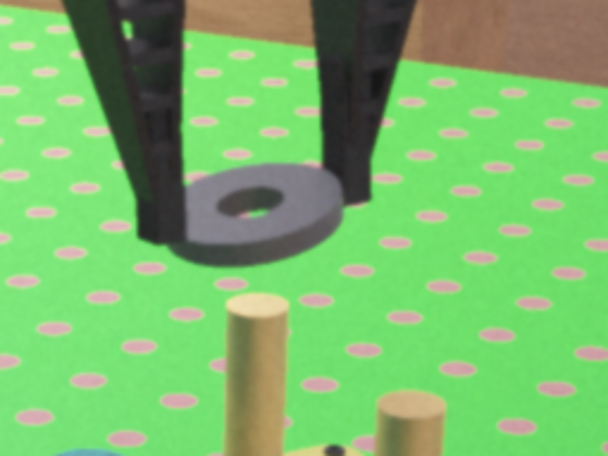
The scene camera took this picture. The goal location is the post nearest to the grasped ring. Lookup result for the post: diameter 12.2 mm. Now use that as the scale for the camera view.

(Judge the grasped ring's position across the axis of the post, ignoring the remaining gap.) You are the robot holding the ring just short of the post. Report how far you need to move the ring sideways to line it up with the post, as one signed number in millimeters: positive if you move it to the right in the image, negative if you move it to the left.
+1.2 mm
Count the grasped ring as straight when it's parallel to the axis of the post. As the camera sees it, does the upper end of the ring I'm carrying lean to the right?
No
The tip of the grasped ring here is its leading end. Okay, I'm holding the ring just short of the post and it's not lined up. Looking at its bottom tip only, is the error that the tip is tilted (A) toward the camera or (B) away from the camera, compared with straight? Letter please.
B
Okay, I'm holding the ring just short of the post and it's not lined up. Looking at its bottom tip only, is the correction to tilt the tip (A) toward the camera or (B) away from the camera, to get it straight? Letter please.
A
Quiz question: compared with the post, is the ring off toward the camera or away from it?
Toward it
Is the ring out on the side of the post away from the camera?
No
